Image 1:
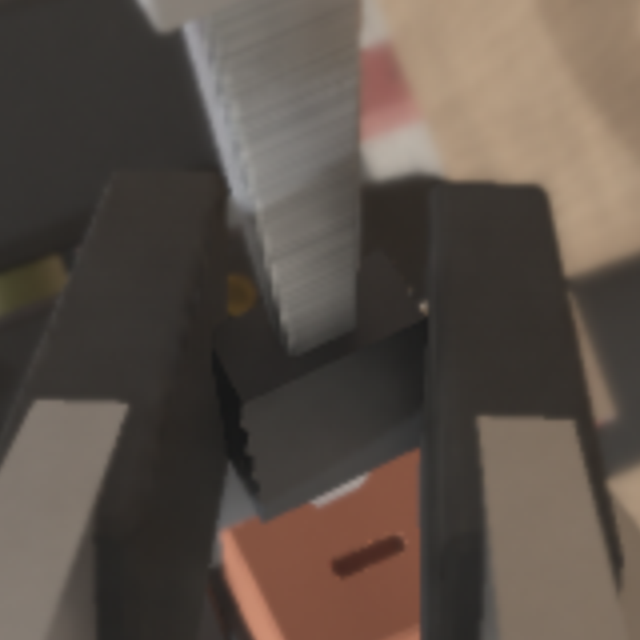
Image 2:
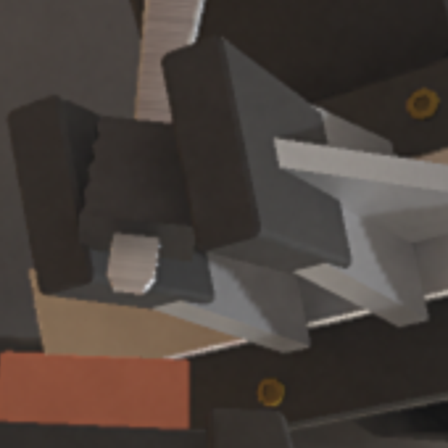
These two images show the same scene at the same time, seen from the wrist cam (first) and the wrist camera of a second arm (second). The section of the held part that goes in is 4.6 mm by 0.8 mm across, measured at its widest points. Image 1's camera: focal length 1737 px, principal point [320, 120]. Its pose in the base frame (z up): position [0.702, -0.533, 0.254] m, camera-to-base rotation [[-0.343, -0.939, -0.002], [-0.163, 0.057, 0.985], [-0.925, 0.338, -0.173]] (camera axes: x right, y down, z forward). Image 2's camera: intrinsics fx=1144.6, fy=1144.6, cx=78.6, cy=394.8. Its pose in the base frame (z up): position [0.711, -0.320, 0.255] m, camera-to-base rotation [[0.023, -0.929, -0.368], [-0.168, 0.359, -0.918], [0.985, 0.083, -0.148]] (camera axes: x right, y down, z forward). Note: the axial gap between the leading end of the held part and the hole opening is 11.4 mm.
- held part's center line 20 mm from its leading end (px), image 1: [315, 328]
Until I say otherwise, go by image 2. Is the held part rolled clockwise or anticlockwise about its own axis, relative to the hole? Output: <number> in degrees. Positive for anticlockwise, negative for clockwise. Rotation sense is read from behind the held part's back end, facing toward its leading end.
0
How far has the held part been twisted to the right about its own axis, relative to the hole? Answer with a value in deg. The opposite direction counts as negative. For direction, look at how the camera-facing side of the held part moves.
0
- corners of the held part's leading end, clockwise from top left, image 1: [315, 499], [357, 478], [360, 485], [319, 505]
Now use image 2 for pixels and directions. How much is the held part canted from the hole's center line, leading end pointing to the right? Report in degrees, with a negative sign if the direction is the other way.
-5
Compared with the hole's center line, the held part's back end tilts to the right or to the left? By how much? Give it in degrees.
5° right
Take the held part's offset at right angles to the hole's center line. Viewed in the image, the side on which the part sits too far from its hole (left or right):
Right
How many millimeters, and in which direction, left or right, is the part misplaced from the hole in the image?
2.6 mm, right
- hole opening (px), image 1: [369, 554]
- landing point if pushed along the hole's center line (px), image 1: [338, 578]
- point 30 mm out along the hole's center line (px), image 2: [109, 139]
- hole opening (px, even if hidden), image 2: [95, 389]
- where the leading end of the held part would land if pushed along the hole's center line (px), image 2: [123, 394]
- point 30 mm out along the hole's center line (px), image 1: [376, 291]
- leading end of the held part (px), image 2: [128, 290]
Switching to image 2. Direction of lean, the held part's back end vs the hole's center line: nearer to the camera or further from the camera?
further
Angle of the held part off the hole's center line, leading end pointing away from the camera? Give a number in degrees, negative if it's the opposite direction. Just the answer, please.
-2
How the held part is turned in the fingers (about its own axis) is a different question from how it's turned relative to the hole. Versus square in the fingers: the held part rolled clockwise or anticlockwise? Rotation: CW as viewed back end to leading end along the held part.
anticlockwise
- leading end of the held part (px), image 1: [338, 492]
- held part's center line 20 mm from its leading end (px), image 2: [151, 140]
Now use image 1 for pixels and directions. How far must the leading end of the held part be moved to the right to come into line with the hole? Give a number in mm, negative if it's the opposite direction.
2.0
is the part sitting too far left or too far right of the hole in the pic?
too far left
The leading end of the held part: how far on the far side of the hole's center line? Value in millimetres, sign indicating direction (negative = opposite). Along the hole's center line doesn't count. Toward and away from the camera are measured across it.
-1.8
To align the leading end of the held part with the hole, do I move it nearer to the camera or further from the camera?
further
